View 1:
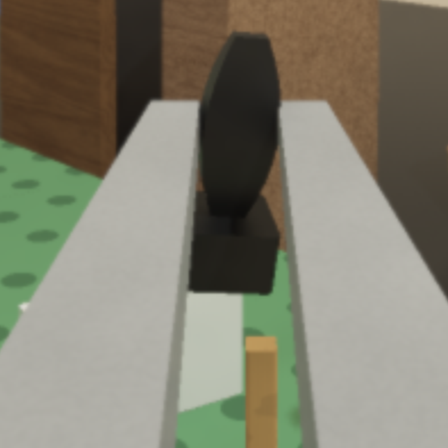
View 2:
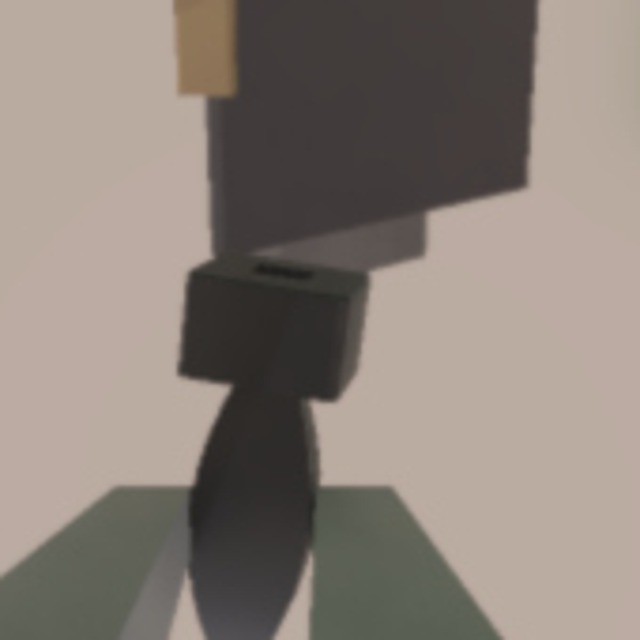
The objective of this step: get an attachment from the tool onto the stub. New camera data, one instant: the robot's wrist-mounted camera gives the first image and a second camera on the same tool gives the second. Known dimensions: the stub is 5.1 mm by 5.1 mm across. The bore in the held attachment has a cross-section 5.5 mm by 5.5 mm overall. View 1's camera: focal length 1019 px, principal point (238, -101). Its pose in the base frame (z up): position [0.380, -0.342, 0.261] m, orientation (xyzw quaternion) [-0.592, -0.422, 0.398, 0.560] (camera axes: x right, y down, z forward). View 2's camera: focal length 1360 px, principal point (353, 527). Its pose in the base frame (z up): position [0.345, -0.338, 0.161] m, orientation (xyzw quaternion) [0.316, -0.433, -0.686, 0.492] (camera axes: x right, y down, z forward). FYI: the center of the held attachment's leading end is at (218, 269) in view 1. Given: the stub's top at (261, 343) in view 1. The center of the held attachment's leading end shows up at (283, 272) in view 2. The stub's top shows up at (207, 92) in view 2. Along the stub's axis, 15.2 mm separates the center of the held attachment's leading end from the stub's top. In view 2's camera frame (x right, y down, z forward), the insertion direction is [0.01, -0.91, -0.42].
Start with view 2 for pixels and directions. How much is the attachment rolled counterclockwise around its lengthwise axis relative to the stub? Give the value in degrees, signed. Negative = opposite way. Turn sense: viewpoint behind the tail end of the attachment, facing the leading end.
+10
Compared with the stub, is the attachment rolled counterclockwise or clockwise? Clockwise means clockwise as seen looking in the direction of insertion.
counterclockwise
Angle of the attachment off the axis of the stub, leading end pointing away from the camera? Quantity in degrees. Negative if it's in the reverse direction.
+5
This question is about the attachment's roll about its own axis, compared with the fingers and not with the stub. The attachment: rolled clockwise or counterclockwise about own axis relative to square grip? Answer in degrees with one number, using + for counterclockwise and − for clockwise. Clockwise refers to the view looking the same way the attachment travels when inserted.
+9
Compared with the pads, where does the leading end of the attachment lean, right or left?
right
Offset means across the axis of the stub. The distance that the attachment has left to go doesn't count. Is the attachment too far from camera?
No
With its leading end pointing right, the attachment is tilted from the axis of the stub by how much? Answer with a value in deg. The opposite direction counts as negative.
+8
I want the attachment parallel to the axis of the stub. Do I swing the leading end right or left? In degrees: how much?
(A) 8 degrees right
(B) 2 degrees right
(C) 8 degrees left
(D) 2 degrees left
C
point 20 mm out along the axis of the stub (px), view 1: (261, 225)
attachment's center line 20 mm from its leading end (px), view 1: (235, 150)
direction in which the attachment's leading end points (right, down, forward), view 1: [-0.13, 0.98, 0.14]
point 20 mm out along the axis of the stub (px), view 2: (215, 304)
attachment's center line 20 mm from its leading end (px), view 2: (259, 476)
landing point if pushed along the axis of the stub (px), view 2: (280, 102)
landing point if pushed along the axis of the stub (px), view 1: (218, 362)
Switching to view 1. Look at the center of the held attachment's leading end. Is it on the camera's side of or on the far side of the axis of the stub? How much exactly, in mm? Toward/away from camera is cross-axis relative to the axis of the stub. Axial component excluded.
6.1 mm to the camera's side
